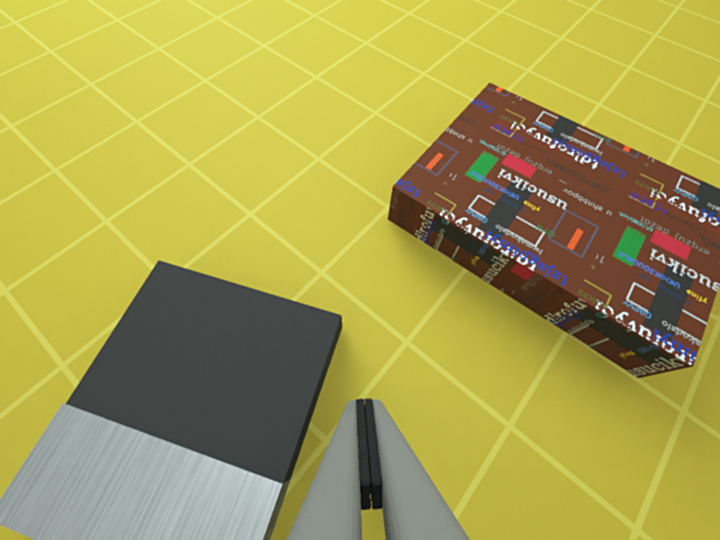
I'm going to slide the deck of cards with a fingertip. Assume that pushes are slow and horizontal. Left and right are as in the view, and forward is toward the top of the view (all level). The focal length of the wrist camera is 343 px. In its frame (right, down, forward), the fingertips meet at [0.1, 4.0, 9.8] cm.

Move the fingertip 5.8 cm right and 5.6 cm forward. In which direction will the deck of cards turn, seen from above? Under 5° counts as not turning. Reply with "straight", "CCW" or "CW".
straight

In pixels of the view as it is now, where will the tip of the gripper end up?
[524, 241]

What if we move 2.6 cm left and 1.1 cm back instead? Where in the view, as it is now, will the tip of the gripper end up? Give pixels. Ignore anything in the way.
[269, 452]
